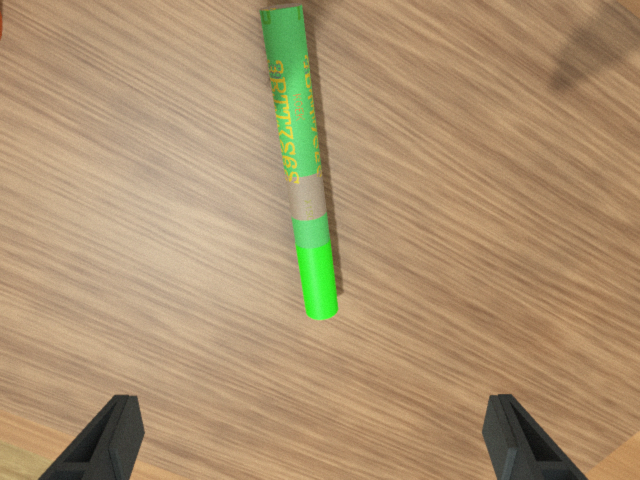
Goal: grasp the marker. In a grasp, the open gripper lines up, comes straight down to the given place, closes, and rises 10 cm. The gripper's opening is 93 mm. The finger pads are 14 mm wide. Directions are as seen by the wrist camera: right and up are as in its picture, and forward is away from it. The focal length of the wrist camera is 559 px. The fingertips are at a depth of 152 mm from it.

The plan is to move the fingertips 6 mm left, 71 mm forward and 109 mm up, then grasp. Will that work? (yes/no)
yes
